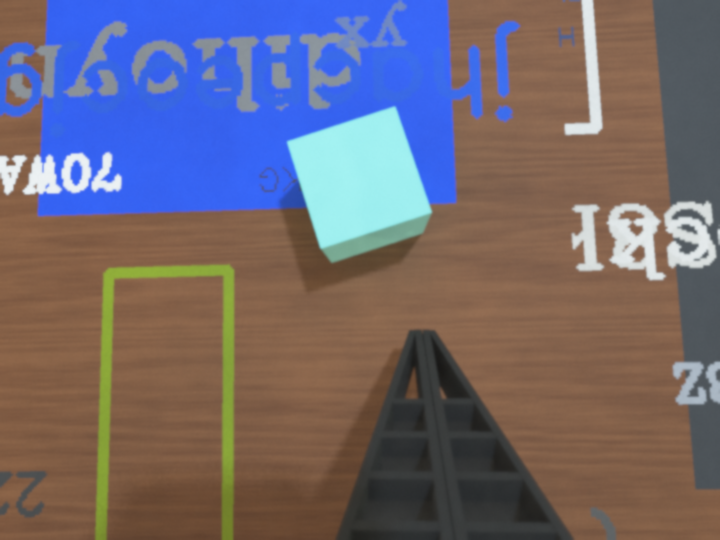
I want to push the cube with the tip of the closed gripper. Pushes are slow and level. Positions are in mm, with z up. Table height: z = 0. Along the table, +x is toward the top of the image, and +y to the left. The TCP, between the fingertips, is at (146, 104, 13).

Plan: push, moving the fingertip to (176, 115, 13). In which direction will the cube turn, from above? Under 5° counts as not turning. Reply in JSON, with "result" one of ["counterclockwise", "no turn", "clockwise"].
{"result": "no turn"}
